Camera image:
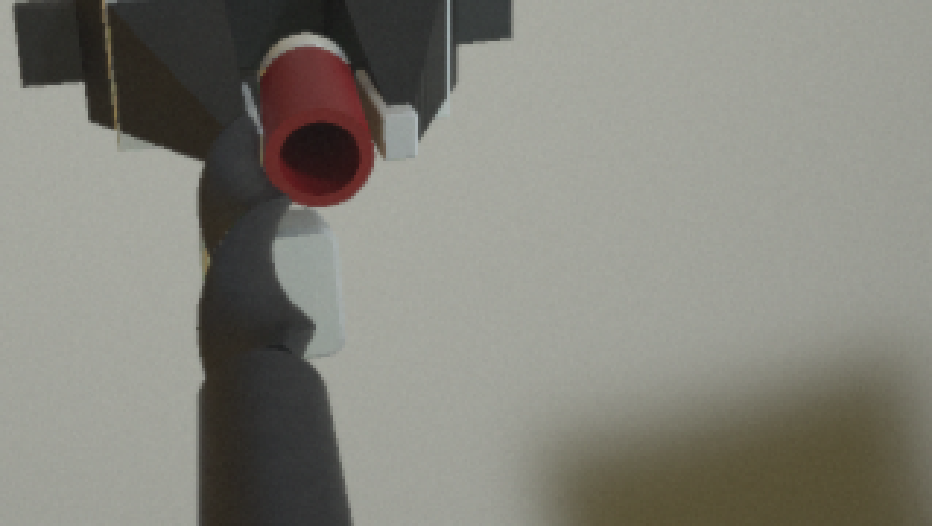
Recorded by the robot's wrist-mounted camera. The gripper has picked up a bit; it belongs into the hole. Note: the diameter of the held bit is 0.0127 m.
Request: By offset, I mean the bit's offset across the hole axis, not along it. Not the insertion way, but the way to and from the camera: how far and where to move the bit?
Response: 7 mm farther from the camera
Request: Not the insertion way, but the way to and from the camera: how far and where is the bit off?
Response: 7 mm too close to the camera
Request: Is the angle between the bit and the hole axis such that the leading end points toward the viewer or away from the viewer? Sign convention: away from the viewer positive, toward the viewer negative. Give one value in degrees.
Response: 2
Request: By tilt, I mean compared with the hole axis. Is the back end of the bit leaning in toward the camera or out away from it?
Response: toward
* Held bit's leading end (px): (240, 153)
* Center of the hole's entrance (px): (319, 159)
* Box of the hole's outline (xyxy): [279, 121, 360, 195]
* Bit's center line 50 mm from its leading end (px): (256, 332)
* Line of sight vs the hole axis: 26 degrees
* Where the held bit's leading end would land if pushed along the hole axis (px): (239, 124)
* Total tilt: 3 degrees
